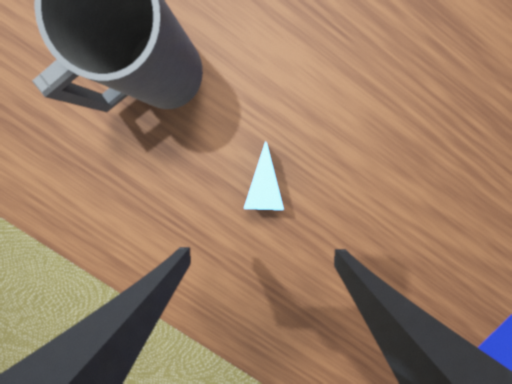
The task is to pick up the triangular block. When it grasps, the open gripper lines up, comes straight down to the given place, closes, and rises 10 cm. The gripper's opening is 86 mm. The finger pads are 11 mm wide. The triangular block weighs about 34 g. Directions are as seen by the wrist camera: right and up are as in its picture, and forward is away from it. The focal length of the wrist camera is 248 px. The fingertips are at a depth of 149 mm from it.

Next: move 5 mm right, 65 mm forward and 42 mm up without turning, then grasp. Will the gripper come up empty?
No.

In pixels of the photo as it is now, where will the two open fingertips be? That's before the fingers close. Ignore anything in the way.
[216, 187] and [316, 187]
